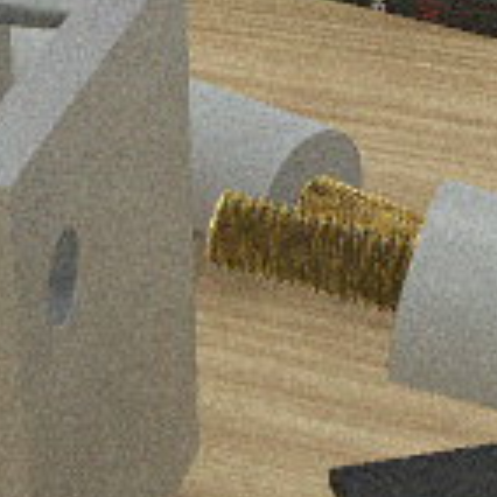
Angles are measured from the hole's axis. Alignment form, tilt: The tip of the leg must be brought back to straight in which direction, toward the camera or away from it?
The tip must be brought back 4° away from the camera.

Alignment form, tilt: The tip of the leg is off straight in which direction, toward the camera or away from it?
The tip is off straight by 4° toward the camera.

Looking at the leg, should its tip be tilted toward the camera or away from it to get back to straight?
away

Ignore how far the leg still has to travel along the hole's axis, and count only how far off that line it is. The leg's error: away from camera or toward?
Away from the camera.

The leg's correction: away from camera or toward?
Toward the camera.

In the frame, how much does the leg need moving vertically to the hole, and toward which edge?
6.9 mm, toward the bottom edge

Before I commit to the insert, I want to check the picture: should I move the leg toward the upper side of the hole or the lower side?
Move it toward the lower side in the picture.

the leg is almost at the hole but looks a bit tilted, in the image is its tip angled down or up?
its tip is angled up.
